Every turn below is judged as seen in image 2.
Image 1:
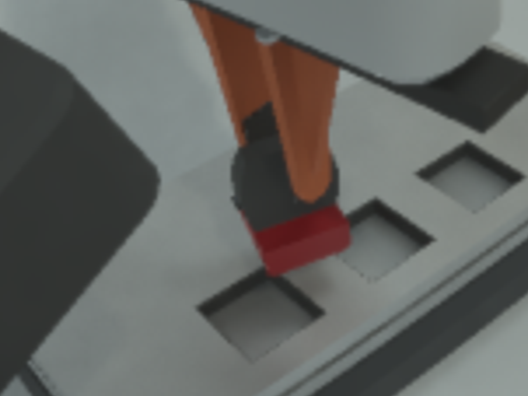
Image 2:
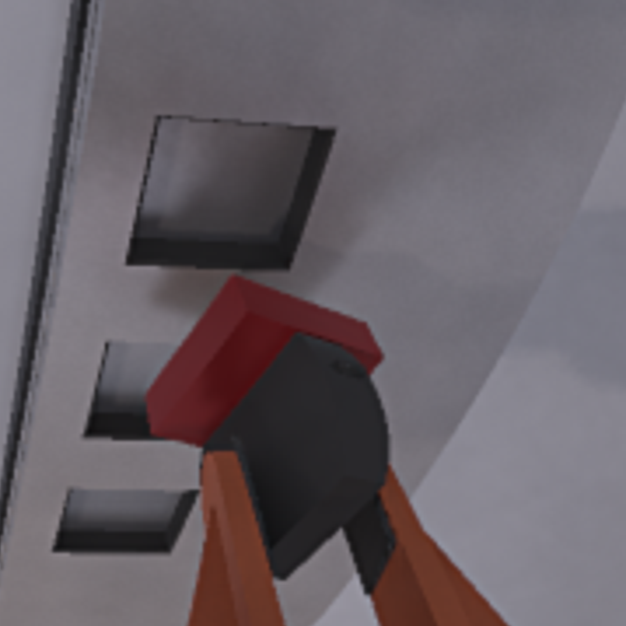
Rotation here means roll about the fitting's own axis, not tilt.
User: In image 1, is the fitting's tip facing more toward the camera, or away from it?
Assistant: Away

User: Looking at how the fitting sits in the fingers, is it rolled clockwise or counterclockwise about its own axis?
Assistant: Clockwise

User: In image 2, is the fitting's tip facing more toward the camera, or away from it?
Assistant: Away

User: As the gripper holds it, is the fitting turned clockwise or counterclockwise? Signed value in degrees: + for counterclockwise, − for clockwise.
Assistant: -25.9
